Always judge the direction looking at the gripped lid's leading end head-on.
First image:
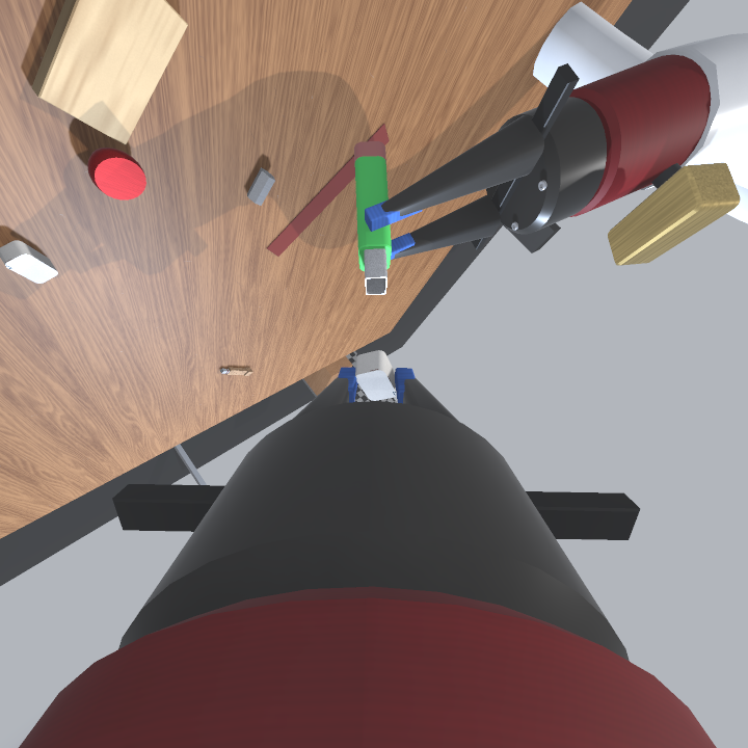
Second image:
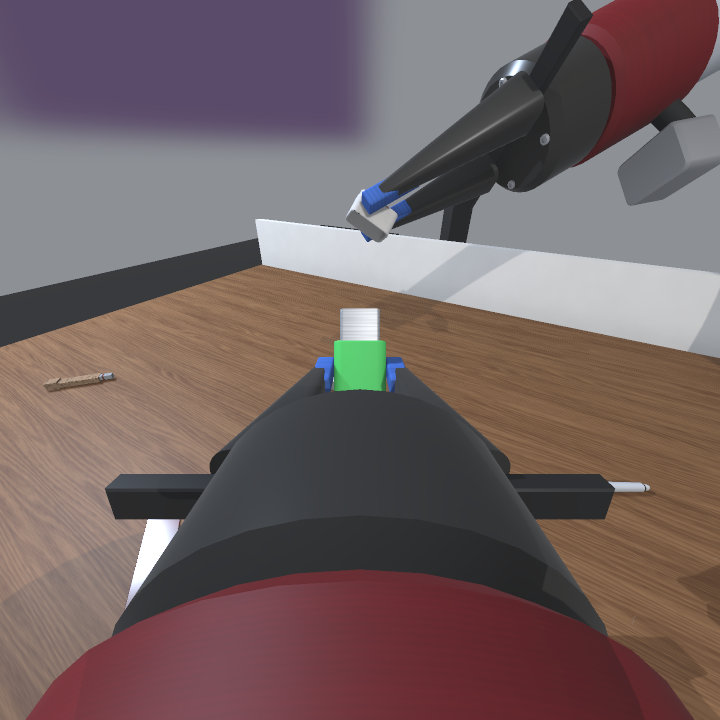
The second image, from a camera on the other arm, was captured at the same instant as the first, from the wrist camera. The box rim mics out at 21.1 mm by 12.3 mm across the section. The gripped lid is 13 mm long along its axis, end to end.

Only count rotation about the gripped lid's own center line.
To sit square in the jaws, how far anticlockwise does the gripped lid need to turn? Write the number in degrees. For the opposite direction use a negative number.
20.7

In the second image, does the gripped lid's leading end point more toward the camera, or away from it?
toward
